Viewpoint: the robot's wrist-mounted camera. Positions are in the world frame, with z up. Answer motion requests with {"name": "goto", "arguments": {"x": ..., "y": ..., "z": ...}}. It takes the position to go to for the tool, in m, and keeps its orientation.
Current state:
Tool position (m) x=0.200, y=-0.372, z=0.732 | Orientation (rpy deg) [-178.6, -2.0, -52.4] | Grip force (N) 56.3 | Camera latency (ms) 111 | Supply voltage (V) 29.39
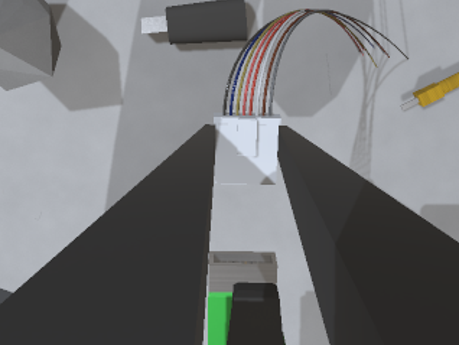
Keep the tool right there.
{"name": "goto", "arguments": {"x": 0.200, "y": -0.372, "z": 0.732}}
